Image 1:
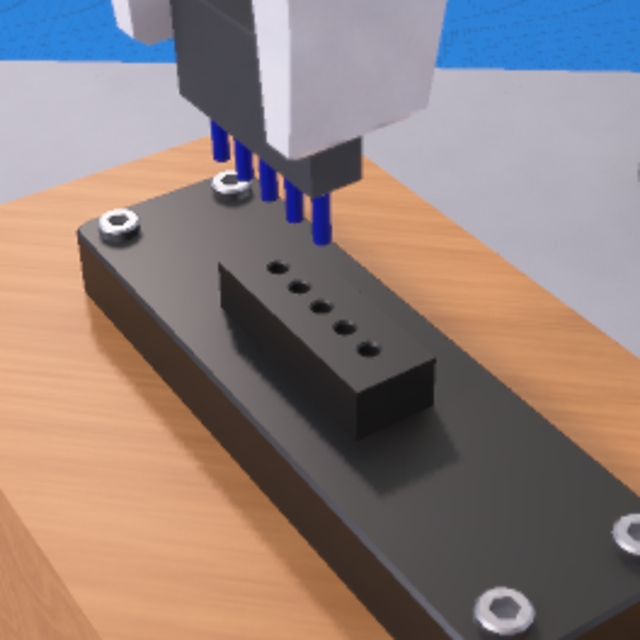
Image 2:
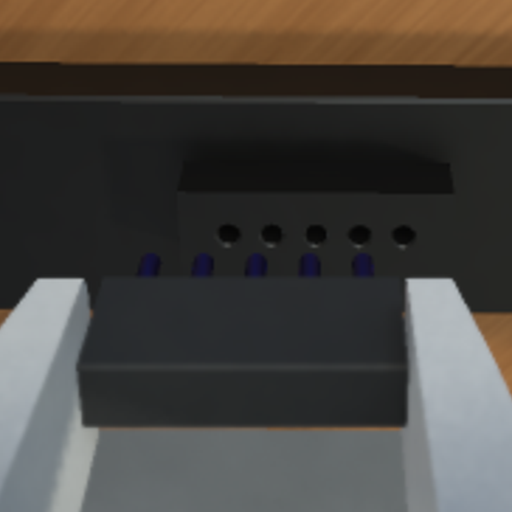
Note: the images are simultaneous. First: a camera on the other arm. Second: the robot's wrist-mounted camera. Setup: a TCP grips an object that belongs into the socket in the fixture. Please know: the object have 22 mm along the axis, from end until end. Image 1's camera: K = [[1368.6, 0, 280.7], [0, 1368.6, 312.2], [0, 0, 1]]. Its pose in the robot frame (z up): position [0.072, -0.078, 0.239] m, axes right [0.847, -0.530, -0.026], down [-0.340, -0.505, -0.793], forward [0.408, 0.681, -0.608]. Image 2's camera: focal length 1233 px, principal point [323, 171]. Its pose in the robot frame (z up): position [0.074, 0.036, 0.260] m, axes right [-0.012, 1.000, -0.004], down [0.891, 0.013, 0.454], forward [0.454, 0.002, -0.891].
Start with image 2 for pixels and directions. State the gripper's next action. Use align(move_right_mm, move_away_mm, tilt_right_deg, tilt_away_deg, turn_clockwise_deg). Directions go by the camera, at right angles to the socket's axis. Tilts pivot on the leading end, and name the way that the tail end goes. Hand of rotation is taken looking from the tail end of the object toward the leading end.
align(6.0, 9.9, 0, 1, 0)
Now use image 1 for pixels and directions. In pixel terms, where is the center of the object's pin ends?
[269, 197]
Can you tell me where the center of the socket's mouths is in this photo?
[321, 306]
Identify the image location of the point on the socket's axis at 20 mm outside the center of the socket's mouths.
[320, 169]
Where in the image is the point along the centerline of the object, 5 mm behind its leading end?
[267, 157]
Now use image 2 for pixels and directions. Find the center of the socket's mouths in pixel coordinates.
[315, 236]
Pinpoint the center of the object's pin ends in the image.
[256, 262]
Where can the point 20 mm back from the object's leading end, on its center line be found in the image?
[244, 385]
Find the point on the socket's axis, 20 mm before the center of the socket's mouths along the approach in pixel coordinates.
[313, 334]
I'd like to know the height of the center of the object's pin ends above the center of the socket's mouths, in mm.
23 mm
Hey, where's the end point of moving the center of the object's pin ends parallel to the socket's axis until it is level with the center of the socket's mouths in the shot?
[267, 157]
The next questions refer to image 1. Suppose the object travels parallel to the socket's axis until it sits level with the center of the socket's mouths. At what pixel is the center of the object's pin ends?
[275, 359]
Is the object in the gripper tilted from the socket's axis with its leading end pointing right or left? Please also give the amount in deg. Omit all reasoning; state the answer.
right, 1.1 degrees
